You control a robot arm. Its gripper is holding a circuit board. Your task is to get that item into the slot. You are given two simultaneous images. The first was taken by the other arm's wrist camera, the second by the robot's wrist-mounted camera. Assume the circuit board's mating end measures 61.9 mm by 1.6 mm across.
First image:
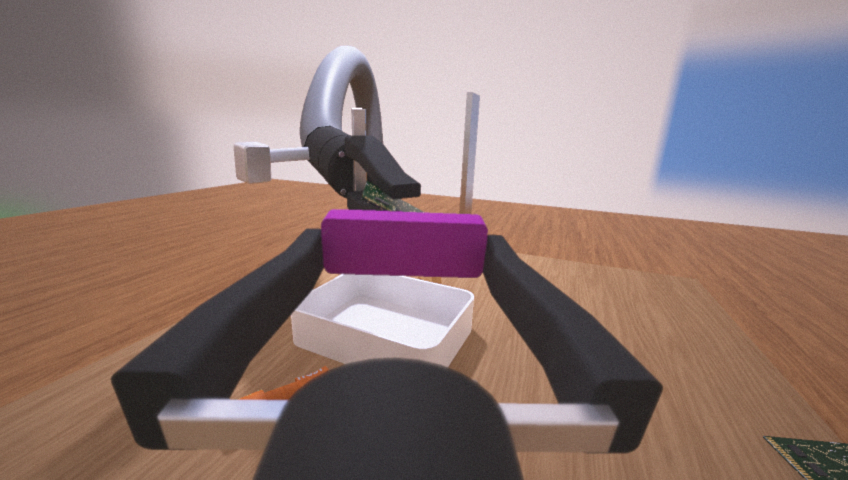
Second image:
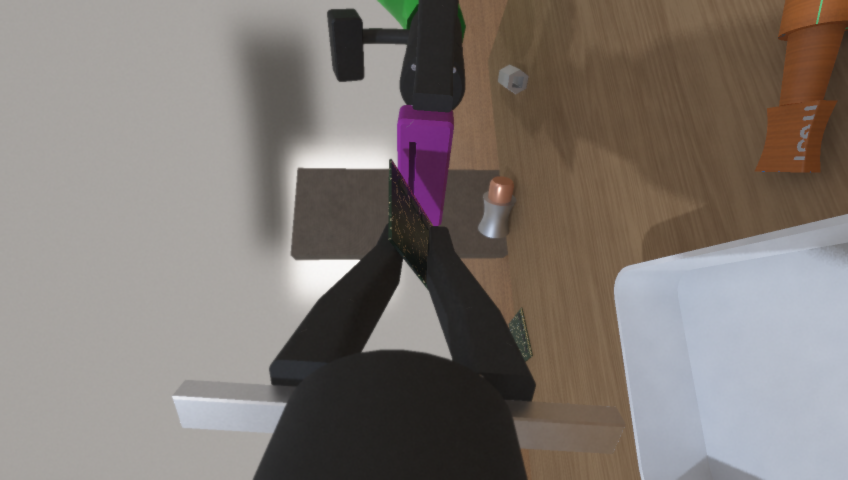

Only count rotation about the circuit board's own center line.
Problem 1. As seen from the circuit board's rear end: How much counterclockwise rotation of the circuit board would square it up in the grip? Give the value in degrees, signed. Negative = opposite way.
-28
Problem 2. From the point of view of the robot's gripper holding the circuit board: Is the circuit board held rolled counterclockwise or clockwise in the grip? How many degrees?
counterclockwise, 28°
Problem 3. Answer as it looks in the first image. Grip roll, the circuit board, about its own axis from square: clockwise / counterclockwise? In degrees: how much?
clockwise, 28°
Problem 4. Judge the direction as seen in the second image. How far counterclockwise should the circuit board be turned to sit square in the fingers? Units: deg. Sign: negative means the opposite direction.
-28
